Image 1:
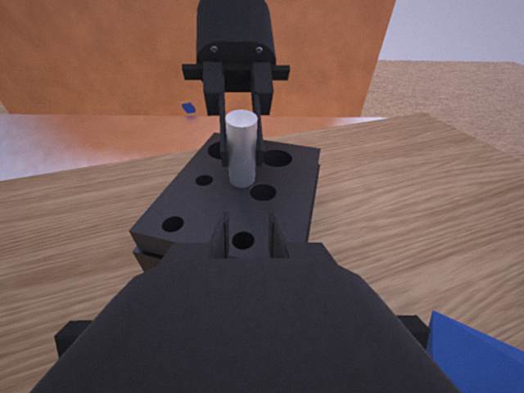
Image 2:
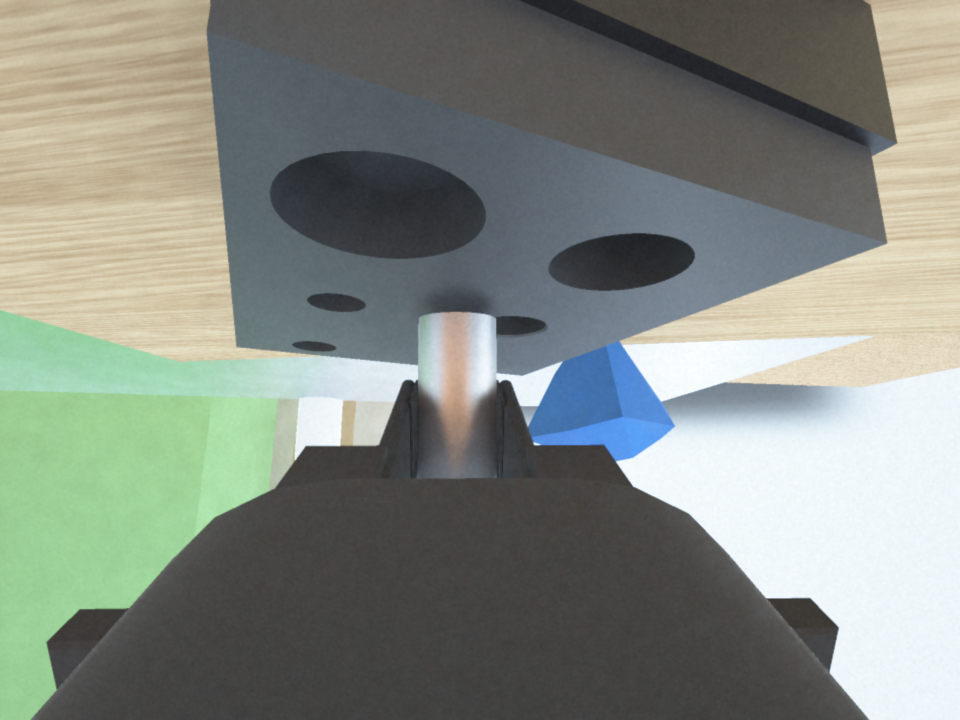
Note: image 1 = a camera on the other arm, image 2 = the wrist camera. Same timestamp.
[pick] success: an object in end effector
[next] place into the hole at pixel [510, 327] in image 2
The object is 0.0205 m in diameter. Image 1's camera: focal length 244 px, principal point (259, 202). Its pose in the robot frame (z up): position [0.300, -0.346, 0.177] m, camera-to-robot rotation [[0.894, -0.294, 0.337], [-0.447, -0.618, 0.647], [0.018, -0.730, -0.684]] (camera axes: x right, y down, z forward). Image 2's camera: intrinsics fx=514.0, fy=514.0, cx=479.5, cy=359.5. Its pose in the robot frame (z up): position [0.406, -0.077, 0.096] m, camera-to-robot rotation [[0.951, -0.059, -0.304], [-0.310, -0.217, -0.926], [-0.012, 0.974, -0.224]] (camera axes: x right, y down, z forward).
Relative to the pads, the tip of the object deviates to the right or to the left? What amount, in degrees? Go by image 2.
0°
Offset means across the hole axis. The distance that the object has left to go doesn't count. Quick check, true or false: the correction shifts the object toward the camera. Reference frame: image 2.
False
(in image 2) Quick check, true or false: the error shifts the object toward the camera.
True
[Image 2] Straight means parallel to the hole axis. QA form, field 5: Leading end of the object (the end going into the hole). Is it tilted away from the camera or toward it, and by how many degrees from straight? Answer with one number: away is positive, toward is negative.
-7°
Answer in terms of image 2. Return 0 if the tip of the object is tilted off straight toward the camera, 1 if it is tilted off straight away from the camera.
0
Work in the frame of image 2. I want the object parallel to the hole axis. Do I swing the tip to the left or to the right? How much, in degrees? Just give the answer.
1° right
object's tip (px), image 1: (242, 178)
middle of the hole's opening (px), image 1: (262, 191)
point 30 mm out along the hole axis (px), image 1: (264, 158)
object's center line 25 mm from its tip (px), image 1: (241, 154)
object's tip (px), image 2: (457, 319)
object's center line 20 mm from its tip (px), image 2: (457, 395)
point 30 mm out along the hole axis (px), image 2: (510, 429)
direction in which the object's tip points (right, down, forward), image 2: [0.00, -0.99, 0.10]
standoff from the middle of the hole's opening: 2.5 mm
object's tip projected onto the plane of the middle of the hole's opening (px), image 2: (457, 310)
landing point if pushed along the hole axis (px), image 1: (242, 181)
